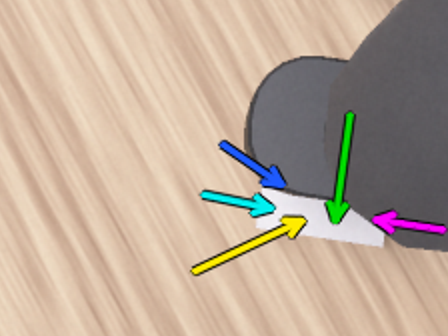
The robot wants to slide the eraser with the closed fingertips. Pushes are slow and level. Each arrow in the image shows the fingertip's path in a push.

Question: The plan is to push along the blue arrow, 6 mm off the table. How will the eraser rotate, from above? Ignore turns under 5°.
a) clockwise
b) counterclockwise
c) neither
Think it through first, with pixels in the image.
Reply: The push goes from (223, 144) to (281, 184).
In the image, it goes mostly right.
The center of mass is at (321, 211).
The push's line passes through the center of mass.
Pushing right, through the center of mass, slides it with almost no turn.
Answer: c
